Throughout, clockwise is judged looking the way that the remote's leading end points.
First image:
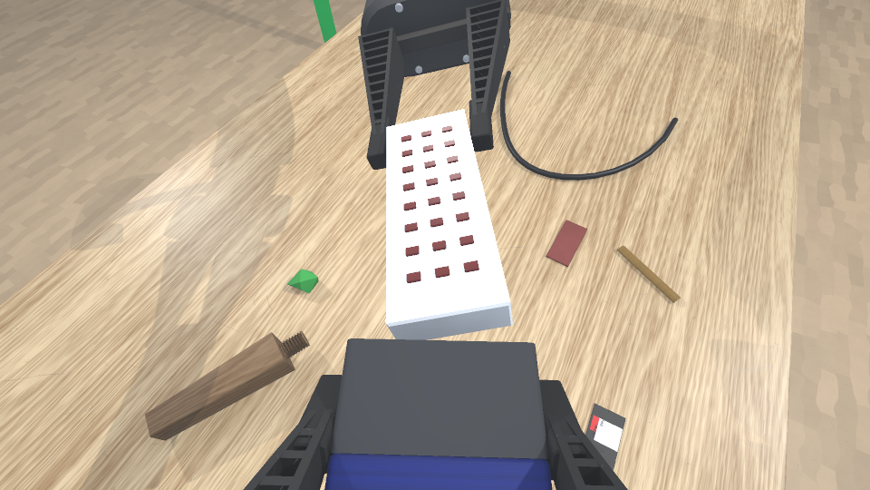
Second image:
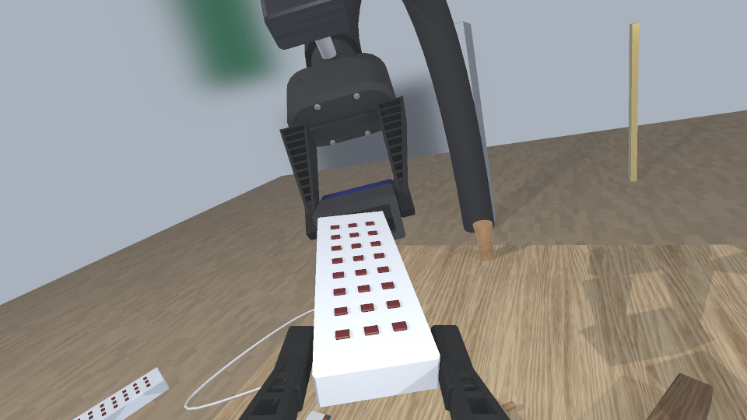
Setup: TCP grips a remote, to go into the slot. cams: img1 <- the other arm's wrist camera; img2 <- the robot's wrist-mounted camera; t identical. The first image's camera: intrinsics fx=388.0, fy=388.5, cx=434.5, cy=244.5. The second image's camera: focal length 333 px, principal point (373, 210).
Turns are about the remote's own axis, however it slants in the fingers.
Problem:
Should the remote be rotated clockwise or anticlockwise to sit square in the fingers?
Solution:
clockwise
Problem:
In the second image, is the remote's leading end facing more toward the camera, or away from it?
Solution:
away
